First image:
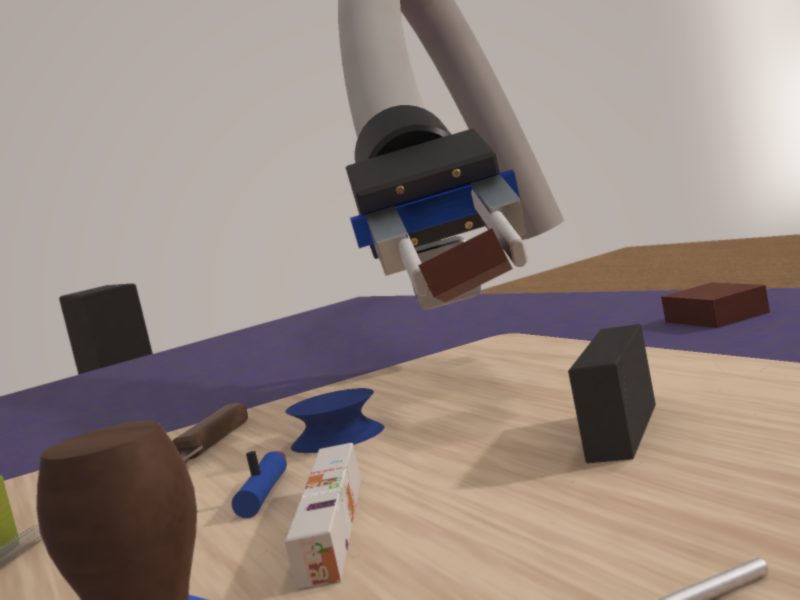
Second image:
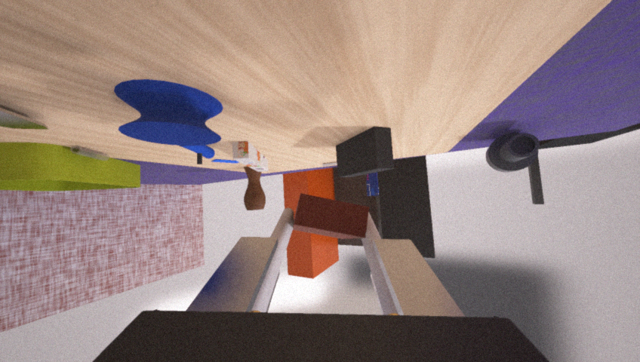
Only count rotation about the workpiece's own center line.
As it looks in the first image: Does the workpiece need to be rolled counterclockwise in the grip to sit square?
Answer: No
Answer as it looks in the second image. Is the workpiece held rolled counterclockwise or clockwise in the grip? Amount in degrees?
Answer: 9° clockwise
